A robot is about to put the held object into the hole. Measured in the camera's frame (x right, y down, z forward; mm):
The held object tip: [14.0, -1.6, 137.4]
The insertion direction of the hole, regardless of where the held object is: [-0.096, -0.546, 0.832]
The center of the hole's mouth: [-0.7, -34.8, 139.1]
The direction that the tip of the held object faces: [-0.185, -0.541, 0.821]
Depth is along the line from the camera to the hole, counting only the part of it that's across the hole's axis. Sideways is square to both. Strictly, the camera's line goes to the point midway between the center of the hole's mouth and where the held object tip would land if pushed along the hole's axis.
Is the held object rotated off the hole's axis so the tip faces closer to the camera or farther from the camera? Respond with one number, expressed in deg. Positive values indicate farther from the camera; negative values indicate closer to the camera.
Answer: -2
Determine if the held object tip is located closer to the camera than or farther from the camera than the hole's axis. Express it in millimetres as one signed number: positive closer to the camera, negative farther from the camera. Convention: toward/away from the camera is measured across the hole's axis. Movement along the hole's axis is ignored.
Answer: -29
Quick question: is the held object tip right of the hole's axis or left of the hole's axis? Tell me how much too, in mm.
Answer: right, 4 mm
